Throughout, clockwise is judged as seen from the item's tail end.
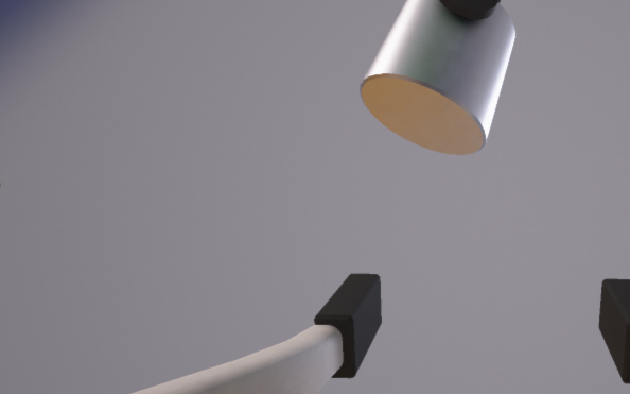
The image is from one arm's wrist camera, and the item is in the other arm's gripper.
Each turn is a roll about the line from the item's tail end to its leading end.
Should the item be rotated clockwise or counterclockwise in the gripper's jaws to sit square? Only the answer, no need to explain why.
clockwise
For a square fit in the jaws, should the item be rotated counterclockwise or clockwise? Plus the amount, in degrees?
clockwise, 9°
